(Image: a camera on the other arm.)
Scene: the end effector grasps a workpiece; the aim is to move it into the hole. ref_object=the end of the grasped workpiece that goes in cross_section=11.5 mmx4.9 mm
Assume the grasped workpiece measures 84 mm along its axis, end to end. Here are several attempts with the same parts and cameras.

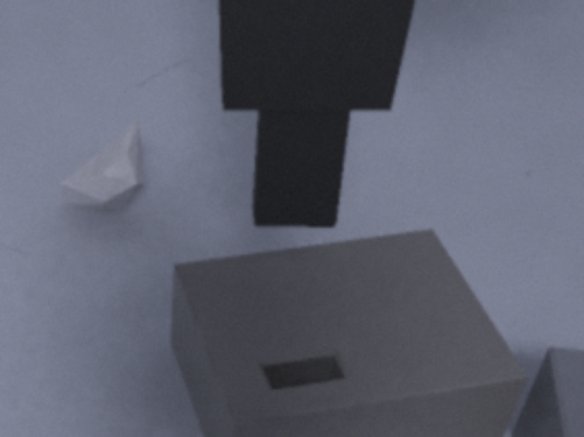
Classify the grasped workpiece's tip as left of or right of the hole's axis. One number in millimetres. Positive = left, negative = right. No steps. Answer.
5.2

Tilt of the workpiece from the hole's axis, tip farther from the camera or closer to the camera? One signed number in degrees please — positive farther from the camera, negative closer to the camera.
-8

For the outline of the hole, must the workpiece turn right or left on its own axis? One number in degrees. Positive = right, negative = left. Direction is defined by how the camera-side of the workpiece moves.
14

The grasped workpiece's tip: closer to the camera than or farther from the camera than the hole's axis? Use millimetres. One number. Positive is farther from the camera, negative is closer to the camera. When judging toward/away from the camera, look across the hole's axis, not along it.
3.8
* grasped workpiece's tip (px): (293, 219)
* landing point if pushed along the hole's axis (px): (274, 348)

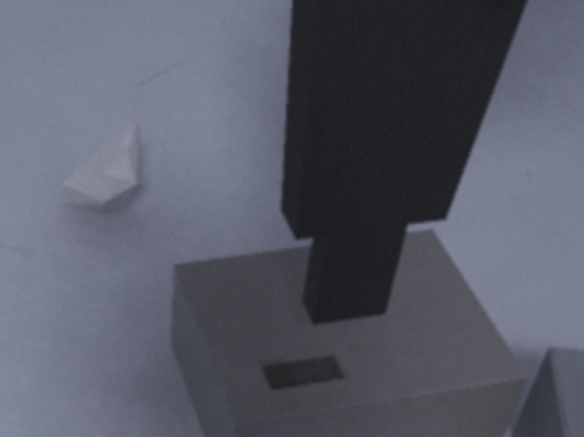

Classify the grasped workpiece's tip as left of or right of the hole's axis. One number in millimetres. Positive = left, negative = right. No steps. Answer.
-4.1

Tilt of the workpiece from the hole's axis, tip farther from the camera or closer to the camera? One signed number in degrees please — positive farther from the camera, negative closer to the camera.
0

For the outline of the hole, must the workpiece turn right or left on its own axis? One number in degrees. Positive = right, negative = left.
0

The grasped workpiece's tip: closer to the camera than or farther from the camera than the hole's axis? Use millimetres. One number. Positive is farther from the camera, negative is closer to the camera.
2.1
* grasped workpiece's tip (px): (343, 309)
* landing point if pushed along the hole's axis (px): (331, 364)

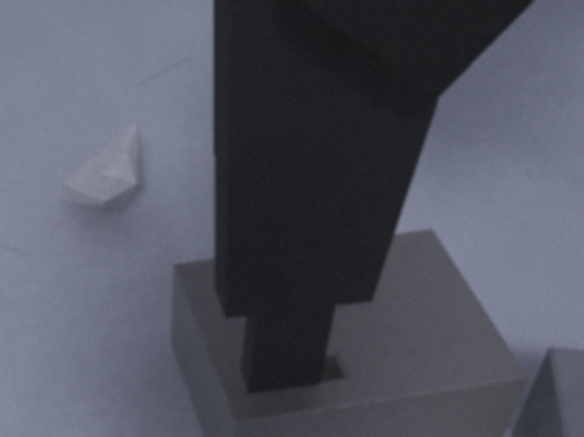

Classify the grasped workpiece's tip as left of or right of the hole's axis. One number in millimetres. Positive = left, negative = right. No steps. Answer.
3.5

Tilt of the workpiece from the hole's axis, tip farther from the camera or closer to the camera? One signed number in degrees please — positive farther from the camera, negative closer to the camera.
0

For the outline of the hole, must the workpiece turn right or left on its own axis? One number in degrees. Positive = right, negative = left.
2

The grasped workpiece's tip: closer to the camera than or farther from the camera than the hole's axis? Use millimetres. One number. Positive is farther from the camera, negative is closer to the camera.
-3.1
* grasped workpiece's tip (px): (279, 378)
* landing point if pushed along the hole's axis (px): (279, 379)

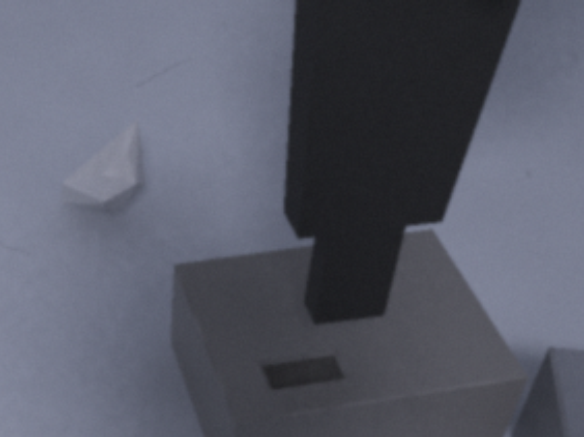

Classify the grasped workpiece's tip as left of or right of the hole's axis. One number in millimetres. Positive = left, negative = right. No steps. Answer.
-4.2

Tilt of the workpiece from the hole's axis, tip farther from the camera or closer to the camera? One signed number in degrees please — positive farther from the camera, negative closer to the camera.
-2

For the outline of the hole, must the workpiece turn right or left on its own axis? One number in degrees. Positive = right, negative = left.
1

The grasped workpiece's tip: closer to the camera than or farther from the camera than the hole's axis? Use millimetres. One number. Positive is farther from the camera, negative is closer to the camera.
6.2
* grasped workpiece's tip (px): (343, 311)
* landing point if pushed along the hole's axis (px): (335, 347)

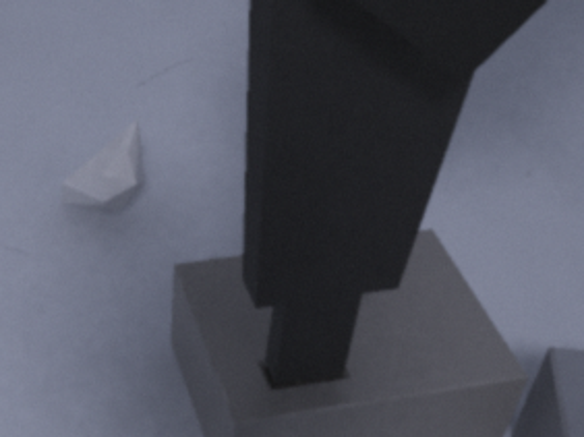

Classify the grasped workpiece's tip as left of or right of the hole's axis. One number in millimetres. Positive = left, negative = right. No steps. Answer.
0.0

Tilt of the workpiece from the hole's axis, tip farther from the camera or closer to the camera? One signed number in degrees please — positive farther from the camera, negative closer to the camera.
0

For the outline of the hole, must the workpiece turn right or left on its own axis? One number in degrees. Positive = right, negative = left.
0

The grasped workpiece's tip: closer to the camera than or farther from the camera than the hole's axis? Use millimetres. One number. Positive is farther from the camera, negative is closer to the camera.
0.0
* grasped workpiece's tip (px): (304, 368)
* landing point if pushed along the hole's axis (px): (304, 369)
